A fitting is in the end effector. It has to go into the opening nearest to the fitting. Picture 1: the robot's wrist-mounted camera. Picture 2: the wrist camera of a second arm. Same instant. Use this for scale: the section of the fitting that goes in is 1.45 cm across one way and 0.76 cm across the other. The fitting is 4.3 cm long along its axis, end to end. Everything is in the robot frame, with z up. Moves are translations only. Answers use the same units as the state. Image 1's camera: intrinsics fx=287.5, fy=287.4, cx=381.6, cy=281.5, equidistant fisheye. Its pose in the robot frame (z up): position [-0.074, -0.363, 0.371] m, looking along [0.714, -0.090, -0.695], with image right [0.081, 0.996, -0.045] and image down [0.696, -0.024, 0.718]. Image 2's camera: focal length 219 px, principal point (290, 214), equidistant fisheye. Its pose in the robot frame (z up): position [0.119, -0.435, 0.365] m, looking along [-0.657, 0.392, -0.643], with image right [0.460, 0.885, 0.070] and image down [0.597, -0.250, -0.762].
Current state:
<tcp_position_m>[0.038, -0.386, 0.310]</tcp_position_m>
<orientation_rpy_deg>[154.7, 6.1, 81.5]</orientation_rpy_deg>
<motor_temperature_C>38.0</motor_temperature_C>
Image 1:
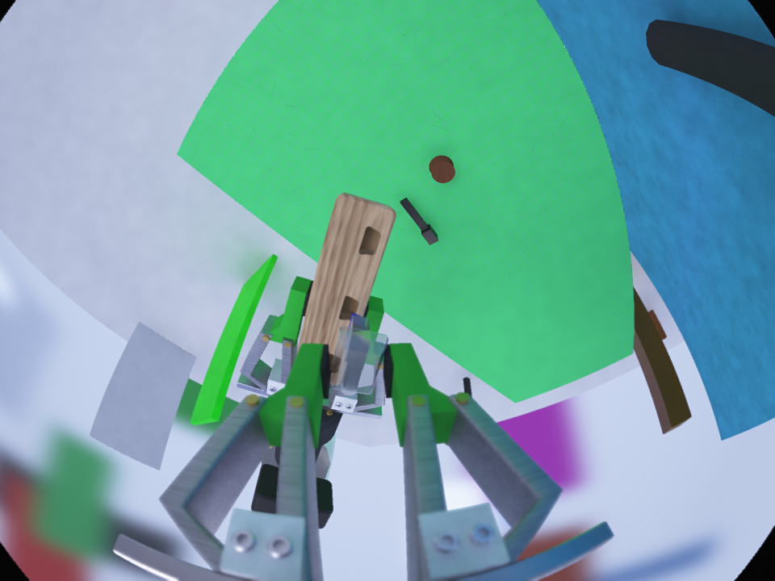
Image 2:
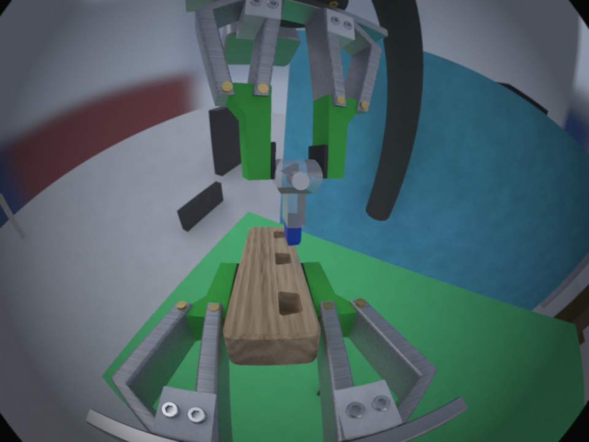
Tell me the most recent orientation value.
[154.7, 6.1, 81.5]

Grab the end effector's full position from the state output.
[0.038, -0.386, 0.310]
